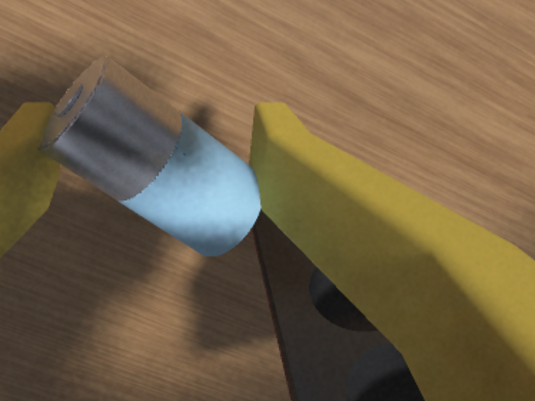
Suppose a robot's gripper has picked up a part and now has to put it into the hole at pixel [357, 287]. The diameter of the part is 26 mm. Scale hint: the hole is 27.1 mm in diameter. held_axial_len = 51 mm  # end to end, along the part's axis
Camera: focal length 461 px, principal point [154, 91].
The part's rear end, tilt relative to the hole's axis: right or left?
left
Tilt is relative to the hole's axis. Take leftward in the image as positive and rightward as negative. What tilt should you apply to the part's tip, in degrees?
28°
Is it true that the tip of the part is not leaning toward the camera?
Yes
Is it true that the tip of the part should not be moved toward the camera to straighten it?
No
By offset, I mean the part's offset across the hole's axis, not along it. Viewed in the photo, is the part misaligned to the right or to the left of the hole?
Left
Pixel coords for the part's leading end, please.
[226, 209]
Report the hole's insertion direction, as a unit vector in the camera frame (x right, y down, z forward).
[0.35, 0.84, 0.41]
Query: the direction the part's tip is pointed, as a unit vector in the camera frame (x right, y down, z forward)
[0.75, 0.57, 0.33]
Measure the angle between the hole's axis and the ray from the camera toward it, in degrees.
38
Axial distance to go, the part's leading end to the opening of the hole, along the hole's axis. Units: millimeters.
40.0 mm
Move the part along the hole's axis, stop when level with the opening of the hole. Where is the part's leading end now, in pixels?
[265, 309]
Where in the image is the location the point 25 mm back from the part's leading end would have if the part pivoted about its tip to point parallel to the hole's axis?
[195, 132]
